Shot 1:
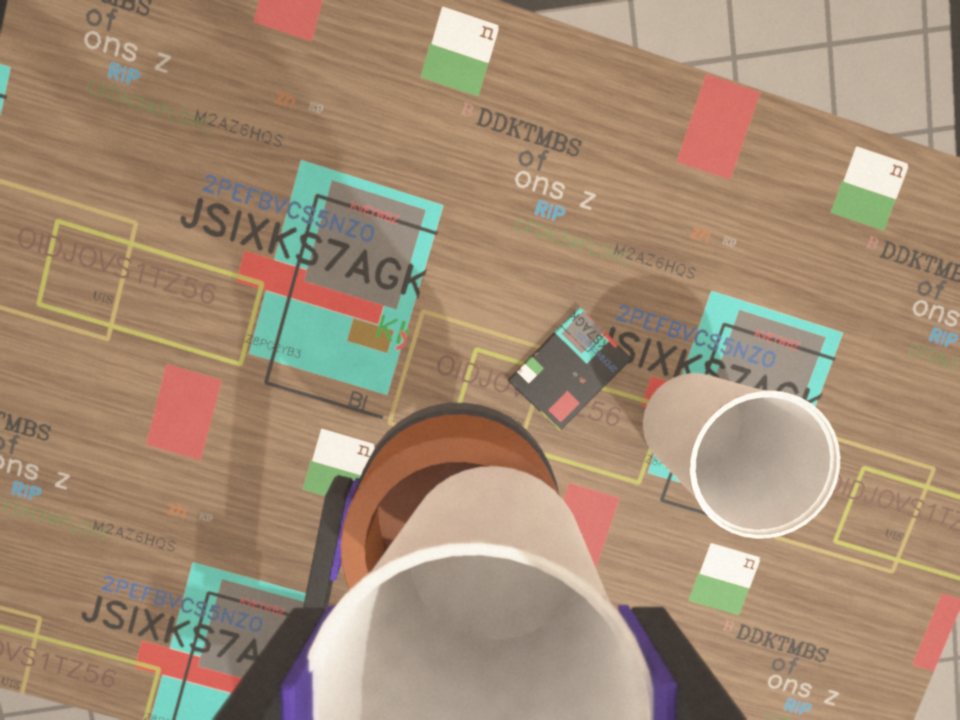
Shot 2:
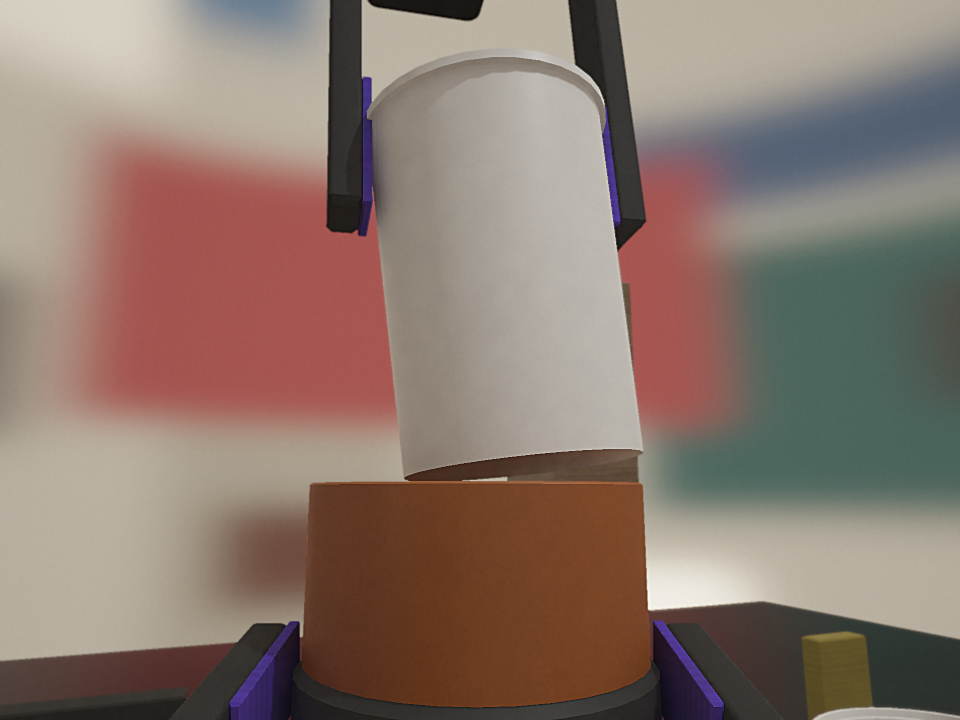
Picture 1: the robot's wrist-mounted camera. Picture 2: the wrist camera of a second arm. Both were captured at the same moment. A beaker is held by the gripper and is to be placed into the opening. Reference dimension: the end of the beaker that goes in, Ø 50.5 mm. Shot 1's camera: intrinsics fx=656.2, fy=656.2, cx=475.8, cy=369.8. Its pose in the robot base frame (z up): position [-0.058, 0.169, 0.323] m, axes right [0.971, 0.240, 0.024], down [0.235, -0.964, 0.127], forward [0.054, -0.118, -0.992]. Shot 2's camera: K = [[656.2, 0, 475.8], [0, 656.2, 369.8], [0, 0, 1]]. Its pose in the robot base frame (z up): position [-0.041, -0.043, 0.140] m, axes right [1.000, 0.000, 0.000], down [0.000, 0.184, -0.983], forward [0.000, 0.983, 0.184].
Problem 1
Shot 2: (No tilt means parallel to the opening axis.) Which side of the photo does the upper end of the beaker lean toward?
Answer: The left.
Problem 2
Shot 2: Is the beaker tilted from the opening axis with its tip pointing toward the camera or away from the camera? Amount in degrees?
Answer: toward, 3°
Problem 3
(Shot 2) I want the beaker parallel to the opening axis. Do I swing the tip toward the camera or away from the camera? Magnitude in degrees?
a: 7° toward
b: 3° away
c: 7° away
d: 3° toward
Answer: b
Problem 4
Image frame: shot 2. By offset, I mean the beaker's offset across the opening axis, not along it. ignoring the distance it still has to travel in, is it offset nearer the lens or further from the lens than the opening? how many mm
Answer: further from the lens, 3 mm
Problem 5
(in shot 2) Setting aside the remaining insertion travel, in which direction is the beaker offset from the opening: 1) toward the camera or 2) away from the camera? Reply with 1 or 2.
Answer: 2
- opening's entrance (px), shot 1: (457, 551)
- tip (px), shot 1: (493, 554)
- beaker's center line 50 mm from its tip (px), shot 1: (484, 635)
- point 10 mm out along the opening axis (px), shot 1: (457, 566)
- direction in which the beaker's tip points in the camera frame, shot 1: [0.06, -0.05, 1.00]
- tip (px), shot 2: (522, 467)
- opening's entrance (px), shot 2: (476, 483)
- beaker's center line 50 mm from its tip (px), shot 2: (496, 249)
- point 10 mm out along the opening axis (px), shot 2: (476, 435)
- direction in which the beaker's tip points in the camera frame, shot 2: [0.10, 0.97, -0.23]
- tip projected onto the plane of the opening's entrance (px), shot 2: (522, 483)
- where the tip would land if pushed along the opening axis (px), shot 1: (492, 549)
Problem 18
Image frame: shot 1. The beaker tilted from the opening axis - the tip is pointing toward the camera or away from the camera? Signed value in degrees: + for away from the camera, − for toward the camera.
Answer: 5
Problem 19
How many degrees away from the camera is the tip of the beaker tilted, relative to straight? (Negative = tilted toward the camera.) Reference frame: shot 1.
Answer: 5°
